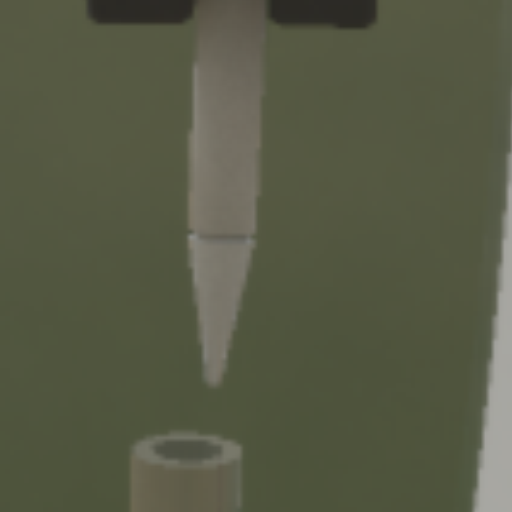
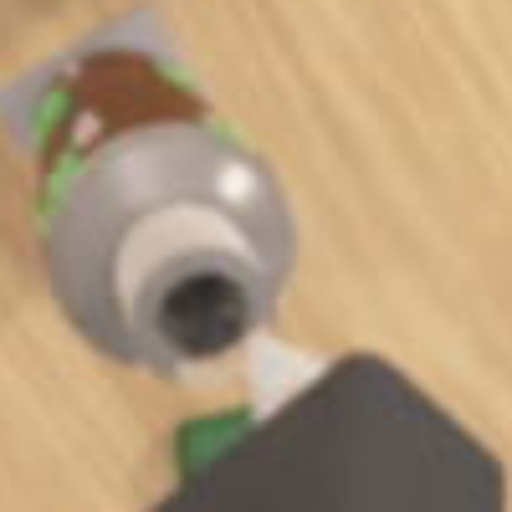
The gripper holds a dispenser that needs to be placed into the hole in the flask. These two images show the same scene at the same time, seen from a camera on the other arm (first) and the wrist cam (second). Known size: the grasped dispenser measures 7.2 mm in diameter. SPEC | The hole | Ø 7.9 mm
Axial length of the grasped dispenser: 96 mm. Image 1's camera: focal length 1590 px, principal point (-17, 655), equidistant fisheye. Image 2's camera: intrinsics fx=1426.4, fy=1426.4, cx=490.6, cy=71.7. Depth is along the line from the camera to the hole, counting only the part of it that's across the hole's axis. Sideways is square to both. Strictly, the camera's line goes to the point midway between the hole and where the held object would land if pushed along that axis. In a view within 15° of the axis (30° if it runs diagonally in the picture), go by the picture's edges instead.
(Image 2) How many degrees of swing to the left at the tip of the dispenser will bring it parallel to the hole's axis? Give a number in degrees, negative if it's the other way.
-2
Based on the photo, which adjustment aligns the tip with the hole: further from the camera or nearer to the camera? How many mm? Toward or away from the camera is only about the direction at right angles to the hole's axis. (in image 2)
1.8 mm nearer
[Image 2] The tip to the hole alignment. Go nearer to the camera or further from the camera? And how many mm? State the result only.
1.8 mm nearer
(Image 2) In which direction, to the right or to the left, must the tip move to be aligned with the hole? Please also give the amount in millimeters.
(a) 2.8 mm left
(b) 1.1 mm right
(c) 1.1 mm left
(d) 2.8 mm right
a
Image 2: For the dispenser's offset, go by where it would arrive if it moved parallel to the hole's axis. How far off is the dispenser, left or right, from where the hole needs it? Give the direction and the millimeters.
2.8 mm right
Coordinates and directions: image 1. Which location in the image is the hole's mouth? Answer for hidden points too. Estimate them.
(187, 449)
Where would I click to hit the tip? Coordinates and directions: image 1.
(213, 383)
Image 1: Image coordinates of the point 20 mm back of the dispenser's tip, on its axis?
(222, 206)
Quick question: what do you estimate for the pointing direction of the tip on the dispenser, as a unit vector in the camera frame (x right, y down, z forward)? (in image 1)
[-0.01, 0.91, 0.42]
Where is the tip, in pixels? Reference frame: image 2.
(258, 344)
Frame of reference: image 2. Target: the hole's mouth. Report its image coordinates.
(205, 317)
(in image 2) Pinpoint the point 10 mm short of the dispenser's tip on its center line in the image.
(286, 385)
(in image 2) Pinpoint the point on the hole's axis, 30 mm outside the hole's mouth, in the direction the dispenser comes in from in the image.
(262, 445)
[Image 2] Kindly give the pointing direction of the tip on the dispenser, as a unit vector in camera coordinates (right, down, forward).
[-0.35, -0.12, 0.93]
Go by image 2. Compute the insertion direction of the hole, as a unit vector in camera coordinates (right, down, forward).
[-0.31, -0.11, 0.94]
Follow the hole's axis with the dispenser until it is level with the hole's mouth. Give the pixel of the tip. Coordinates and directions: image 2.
(244, 319)
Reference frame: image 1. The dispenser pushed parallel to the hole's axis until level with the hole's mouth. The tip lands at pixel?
(212, 445)
